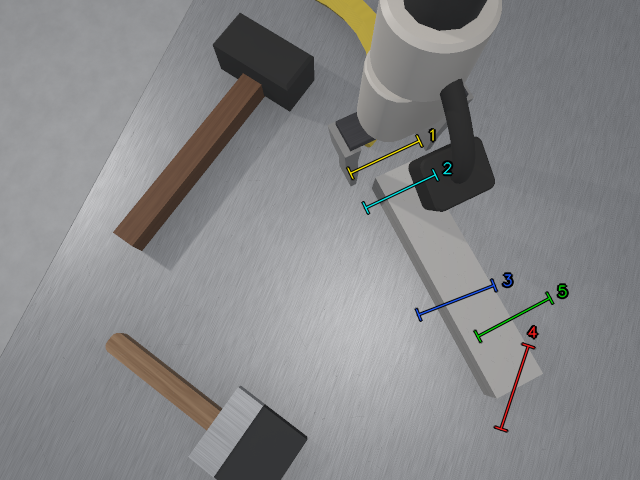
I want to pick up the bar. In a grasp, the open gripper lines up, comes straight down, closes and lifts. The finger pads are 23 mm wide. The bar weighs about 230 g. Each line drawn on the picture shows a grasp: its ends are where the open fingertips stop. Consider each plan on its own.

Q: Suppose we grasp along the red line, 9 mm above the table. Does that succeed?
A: No.

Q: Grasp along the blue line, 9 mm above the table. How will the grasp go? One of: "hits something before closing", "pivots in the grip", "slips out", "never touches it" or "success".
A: success

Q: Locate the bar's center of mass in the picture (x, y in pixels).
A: [450, 273]
